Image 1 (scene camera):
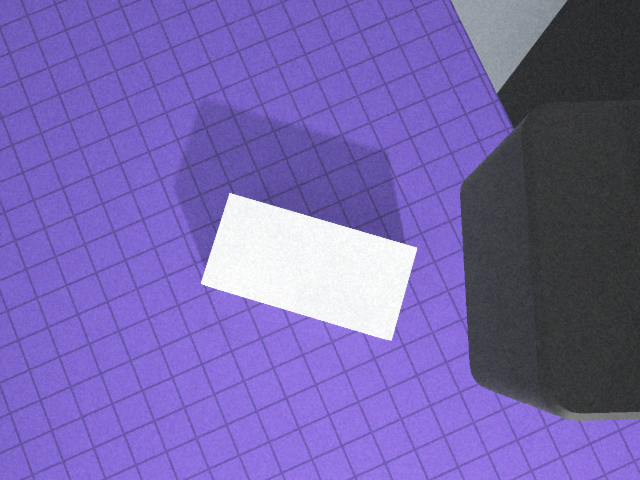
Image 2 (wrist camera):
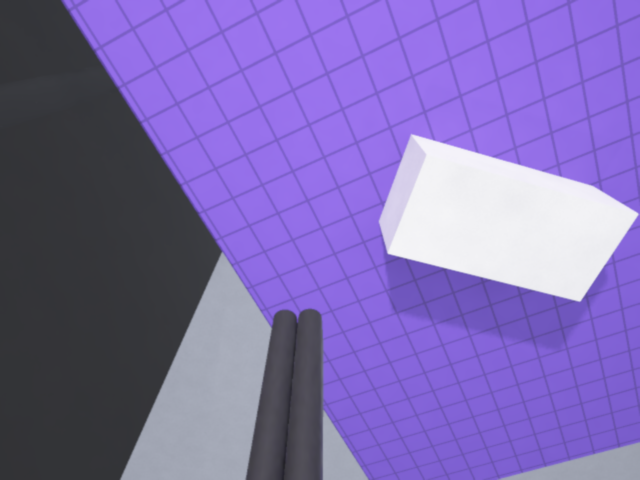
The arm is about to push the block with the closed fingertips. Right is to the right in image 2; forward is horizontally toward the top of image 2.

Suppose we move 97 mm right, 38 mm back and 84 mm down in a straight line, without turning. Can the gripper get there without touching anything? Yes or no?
Yes
